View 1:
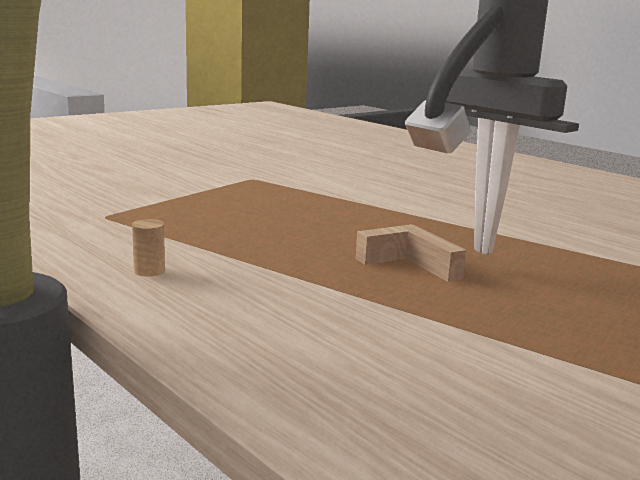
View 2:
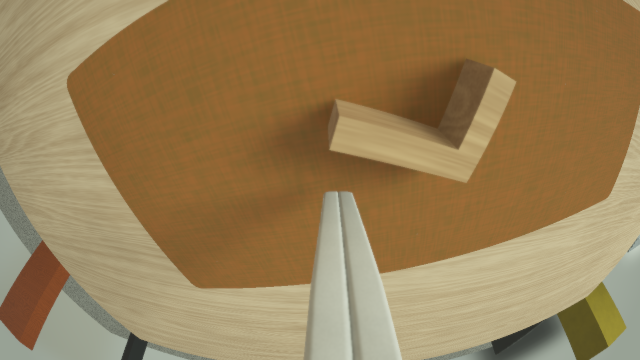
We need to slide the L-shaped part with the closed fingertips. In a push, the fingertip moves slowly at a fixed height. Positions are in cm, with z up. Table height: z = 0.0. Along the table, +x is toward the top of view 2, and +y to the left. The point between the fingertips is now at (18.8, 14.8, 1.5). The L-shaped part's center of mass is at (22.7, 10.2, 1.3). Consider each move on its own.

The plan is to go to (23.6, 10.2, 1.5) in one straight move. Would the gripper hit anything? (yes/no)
yes

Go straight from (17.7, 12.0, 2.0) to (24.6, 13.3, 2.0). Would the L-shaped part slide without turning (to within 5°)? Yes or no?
No

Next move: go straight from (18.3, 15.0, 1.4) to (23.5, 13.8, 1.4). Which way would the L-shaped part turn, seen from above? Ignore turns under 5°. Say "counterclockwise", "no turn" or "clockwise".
clockwise

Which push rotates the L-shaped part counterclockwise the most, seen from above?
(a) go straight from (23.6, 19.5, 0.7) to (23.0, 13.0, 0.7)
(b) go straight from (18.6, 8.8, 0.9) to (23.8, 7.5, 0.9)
(b)

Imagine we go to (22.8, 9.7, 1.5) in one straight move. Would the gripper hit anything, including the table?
Yes.

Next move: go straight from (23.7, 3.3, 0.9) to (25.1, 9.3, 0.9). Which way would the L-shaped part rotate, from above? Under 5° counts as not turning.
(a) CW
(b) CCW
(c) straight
b

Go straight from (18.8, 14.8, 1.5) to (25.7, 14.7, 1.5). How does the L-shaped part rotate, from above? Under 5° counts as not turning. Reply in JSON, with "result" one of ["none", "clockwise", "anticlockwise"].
{"result": "clockwise"}

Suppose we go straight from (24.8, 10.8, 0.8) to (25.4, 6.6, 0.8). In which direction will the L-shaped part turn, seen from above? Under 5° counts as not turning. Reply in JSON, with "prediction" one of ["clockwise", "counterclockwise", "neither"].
{"prediction": "clockwise"}

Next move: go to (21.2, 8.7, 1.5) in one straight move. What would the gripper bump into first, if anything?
The L-shaped part

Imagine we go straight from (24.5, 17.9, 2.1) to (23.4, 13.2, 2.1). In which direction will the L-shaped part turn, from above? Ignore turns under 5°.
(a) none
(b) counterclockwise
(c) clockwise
a

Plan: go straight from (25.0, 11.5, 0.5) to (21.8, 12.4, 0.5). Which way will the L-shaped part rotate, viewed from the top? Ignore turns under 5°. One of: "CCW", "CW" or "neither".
CCW

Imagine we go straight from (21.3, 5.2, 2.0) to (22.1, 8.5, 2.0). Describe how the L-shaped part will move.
It slides along with almost no turn.

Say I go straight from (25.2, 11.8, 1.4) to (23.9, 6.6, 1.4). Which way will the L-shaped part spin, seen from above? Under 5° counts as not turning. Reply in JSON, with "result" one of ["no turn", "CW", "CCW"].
{"result": "CW"}

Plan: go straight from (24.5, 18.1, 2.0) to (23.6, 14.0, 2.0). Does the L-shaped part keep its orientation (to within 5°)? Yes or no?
Yes

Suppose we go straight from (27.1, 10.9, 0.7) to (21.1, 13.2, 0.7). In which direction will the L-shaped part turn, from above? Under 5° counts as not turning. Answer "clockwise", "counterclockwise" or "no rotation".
counterclockwise

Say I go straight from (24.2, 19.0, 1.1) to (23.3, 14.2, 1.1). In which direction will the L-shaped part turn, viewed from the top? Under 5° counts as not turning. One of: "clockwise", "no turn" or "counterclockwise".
no turn
